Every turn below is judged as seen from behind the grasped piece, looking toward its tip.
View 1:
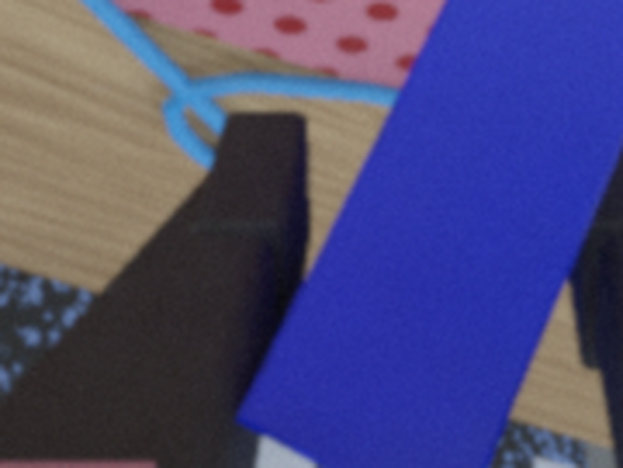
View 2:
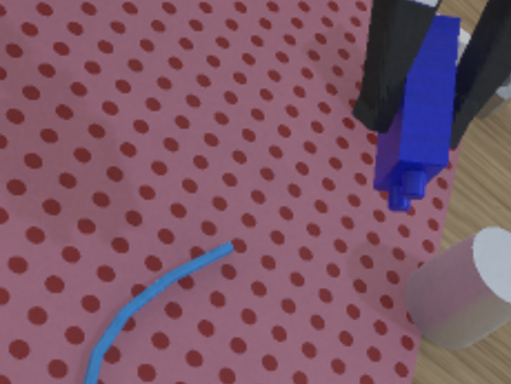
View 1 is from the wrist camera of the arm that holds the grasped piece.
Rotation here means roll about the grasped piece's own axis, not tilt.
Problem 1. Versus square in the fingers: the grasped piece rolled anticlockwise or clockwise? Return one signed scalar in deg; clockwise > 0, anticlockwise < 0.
26
